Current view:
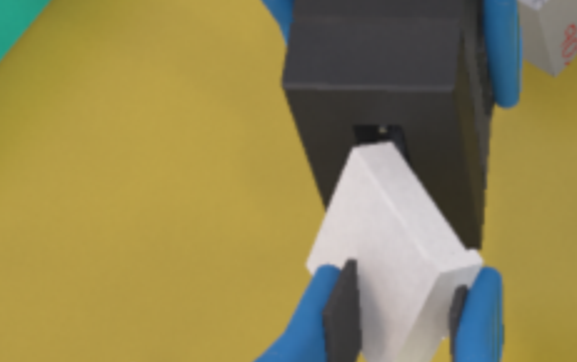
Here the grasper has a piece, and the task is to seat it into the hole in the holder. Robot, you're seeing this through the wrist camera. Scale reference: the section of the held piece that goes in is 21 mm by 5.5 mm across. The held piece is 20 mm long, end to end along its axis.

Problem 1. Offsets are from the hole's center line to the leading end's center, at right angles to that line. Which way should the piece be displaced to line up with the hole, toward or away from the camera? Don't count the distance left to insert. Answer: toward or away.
toward
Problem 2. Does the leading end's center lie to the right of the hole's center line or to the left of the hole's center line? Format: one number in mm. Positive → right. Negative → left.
-4.7
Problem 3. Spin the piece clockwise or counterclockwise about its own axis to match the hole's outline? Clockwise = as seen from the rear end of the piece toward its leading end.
Counterclockwise
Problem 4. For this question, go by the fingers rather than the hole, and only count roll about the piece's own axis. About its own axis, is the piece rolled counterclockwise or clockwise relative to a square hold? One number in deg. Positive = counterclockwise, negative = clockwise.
-29
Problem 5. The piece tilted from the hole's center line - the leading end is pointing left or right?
Left
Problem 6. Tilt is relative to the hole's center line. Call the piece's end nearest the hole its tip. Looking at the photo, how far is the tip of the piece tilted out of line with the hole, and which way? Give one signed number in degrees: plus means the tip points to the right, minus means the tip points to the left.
-34°
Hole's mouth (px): (390, 177)
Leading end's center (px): (346, 204)
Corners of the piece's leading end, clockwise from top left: (351, 146), (392, 139), (342, 257), (304, 265)
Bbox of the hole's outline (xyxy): [351, 124, 425, 224]
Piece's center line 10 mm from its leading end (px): (387, 266)
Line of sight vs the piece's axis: 59°
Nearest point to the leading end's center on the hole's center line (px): (387, 204)
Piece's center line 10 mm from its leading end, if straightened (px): (337, 277)
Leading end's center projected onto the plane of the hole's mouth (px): (350, 177)
